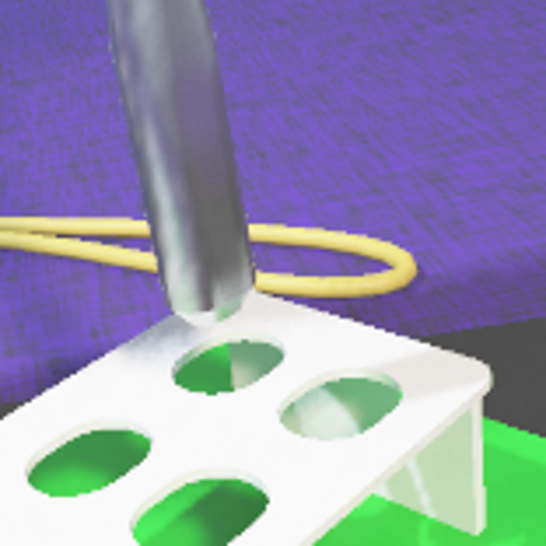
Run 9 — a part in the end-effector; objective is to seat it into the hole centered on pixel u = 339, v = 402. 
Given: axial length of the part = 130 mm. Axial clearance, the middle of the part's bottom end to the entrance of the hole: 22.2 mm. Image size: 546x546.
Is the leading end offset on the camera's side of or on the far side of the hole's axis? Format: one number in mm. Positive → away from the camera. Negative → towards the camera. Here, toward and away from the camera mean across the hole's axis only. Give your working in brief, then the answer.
Leading end at (215, 311), hole at (339, 402)
Gap along the axis ≈ 22.2 mm
Pushed straight in, it lands at (231, 425)
Its miss has a component of 10.8 px towards the camera
Scale that way ≈ 3.27 px/mm
Offset = 10.8 / 3.27 = 3.3 mm
Answer: -3.3

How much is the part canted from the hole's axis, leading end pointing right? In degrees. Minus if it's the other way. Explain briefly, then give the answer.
Leading end at (215, 311)
30 mm back along its center line: (181, 139)
If it were straight, that would be at (190, 138)
The difference has a component of 8.6 px left
At about 6.6 px/mm, that's 8.6 / 6.6 = 1.3 mm
Its top leans asin(1.3 / 30) = 2° that way, so its leading end points right
Answer: +2
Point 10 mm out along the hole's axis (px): (334, 352)
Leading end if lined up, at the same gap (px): (328, 288)
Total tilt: 2°
